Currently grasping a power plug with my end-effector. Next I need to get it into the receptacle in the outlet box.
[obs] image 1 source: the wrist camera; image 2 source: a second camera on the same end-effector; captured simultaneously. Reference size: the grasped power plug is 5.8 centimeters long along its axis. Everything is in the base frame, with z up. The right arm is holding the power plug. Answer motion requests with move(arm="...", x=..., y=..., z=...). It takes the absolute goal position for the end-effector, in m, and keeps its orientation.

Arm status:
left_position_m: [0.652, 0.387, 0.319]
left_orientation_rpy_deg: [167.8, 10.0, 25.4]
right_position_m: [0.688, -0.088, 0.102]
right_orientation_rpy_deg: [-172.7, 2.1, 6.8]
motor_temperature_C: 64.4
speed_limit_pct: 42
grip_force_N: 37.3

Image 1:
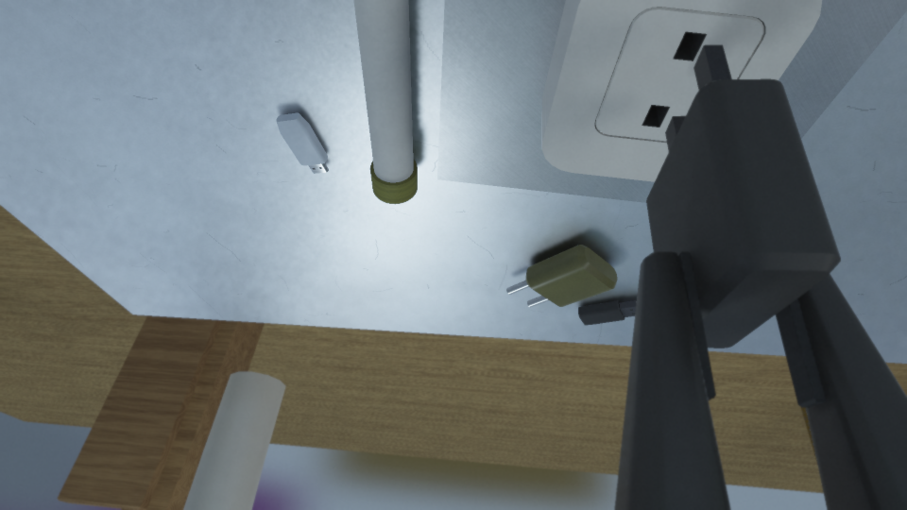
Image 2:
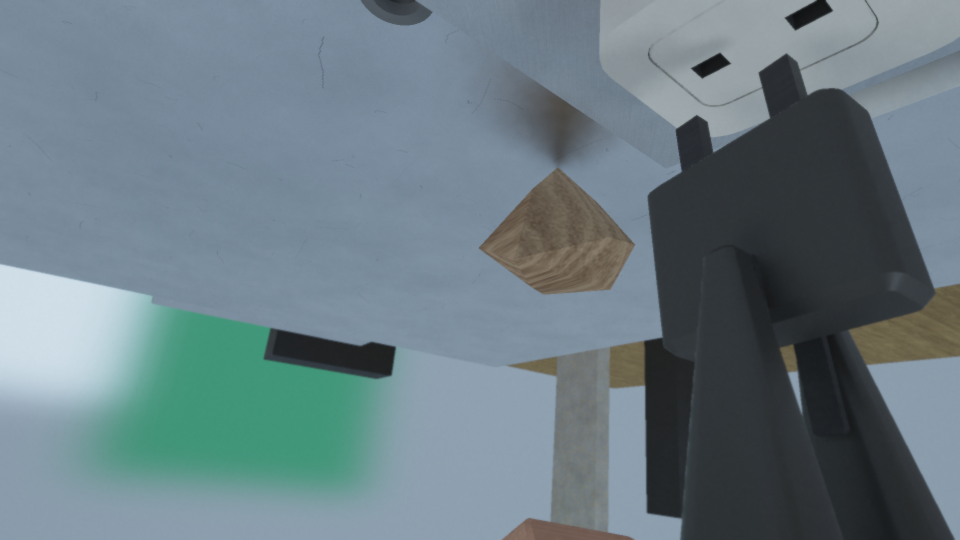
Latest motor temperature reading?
64.4 C
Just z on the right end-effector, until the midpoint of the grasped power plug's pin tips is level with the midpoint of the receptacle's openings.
move(arm="right", x=0.688, y=-0.088, z=0.090)
